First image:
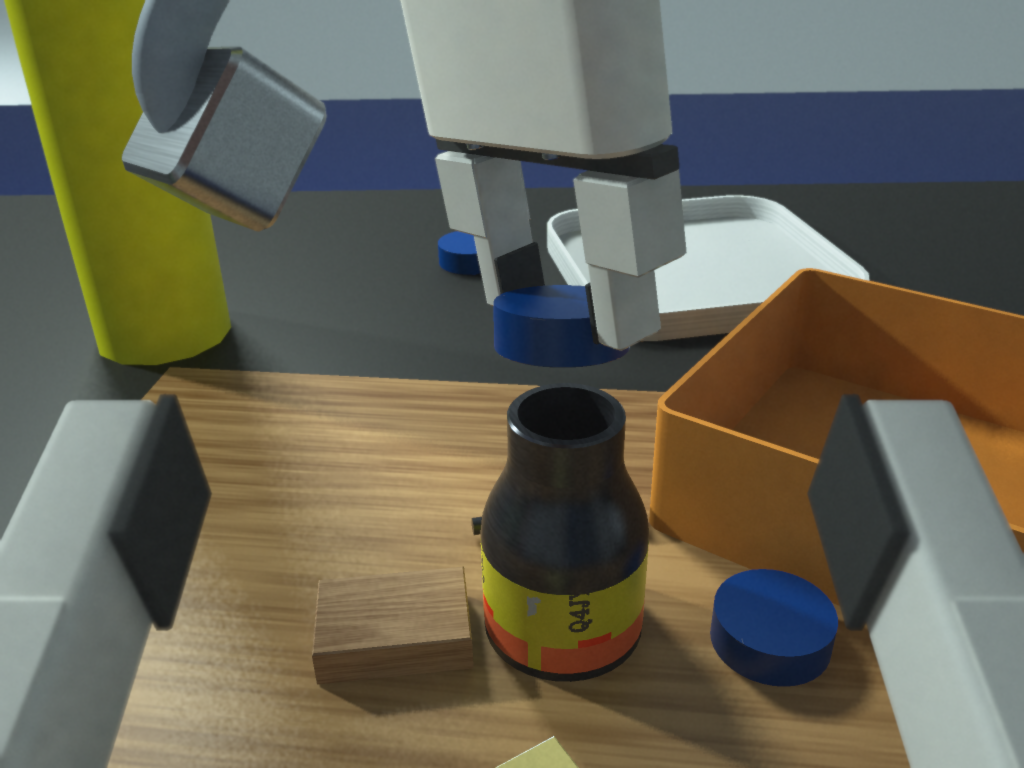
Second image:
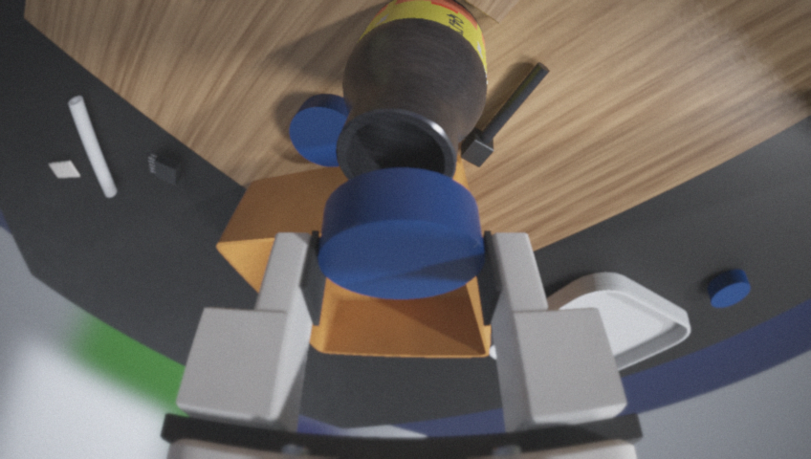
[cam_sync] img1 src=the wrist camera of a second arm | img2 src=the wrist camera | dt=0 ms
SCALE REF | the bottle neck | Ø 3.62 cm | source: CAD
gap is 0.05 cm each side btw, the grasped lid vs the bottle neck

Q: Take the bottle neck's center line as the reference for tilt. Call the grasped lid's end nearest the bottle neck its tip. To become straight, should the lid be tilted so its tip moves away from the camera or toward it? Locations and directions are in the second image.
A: It should be tilted so its tip moves away from the camera.
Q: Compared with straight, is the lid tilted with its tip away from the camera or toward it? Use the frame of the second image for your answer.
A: It's tilted with its tip toward the camera.
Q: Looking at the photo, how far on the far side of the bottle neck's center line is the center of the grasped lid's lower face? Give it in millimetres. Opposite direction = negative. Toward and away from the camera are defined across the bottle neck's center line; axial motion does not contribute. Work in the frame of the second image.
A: 1
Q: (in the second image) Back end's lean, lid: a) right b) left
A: a
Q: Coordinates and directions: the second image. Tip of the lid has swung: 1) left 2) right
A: 1
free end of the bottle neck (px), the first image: [566, 412]
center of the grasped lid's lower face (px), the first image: [561, 346]
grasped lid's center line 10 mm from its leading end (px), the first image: [561, 314]
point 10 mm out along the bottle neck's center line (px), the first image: [566, 384]
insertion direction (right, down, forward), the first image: [0.02, 0.86, 0.51]
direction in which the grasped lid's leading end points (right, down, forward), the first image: [0.01, 0.94, 0.33]
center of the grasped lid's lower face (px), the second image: [401, 218]
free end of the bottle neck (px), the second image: [394, 162]
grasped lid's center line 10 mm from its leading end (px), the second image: [401, 252]
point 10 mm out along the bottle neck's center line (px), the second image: [388, 185]
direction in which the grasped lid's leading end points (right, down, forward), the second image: [-0.01, -0.83, 0.55]
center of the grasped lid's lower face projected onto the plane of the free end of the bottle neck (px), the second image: [411, 169]
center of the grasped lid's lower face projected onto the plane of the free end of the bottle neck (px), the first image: [561, 403]
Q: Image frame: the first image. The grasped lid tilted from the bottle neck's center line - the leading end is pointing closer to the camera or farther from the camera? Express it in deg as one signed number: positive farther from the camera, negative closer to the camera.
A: -12
